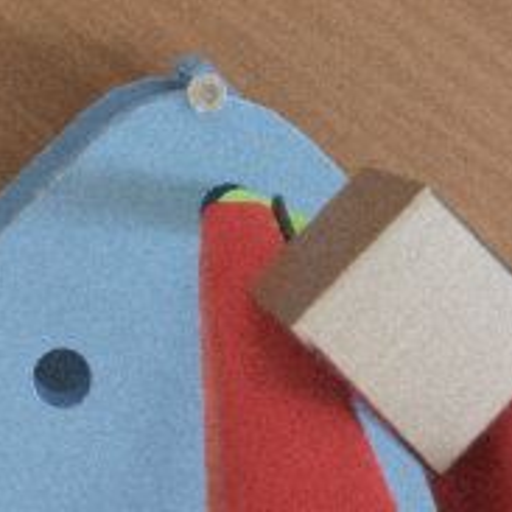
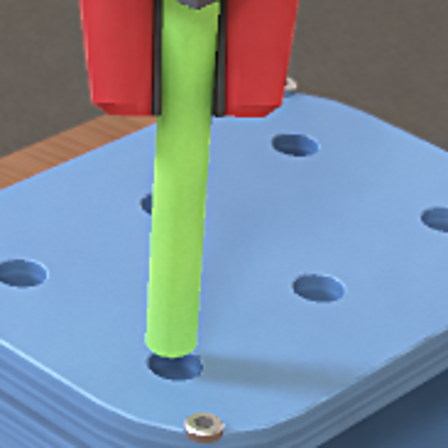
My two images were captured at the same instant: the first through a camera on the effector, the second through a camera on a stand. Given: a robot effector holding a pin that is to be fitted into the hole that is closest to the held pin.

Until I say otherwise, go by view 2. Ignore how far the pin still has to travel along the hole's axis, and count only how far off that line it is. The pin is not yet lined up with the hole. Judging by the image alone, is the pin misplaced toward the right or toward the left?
Toward the left
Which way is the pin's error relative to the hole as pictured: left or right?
Left
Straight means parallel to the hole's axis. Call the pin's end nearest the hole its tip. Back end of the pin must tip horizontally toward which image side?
Right
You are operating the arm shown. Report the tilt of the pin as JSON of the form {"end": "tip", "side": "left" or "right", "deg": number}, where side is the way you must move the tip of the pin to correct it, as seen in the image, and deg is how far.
{"end": "tip", "side": "left", "deg": 2}
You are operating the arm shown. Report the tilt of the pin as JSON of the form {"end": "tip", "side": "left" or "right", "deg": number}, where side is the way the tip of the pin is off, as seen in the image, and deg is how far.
{"end": "tip", "side": "right", "deg": 2}
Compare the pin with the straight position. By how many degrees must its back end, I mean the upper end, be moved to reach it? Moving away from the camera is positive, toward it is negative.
+2°
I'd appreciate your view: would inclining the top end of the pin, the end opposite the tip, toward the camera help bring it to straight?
No
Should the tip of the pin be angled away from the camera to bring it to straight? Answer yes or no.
no
